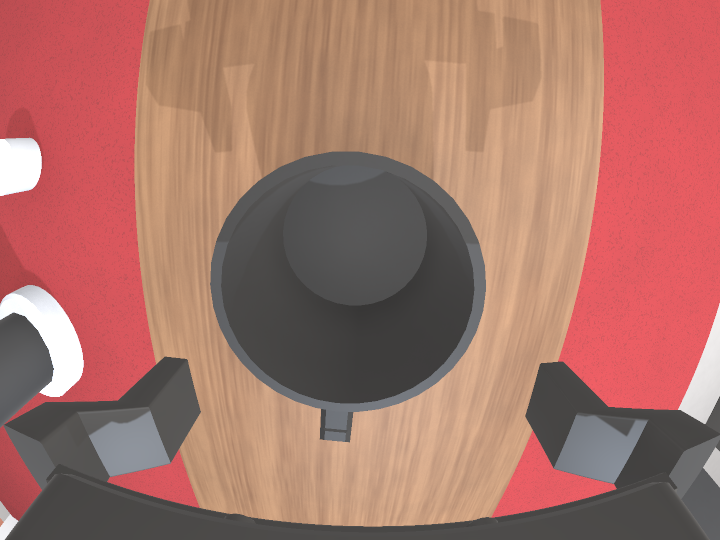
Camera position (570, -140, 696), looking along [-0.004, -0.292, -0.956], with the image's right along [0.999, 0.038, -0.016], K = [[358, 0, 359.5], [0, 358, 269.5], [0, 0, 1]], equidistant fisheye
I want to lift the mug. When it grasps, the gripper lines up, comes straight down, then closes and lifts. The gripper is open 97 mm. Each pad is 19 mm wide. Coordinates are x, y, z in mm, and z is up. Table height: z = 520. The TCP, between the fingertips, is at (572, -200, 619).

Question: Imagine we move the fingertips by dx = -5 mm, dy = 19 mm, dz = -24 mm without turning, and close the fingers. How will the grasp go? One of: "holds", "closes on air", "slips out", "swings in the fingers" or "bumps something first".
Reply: holds

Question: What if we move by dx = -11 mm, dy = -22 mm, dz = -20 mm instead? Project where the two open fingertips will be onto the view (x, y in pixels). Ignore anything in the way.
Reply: (199, 401) and (466, 411)

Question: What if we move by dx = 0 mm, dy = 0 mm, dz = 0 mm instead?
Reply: (194, 387) and (532, 391)

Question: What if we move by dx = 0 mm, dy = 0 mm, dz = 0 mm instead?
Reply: (194, 388) and (531, 393)

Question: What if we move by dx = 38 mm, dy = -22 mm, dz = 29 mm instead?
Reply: (315, 535) and (645, 488)

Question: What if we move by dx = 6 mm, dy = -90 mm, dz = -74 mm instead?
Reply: (284, 438) and (450, 440)

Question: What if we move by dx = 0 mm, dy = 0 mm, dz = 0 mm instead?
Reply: (194, 386) and (532, 391)

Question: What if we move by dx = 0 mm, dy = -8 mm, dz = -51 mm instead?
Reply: (246, 333) and (480, 336)

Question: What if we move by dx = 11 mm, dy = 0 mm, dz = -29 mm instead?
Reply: (255, 343) and (526, 343)
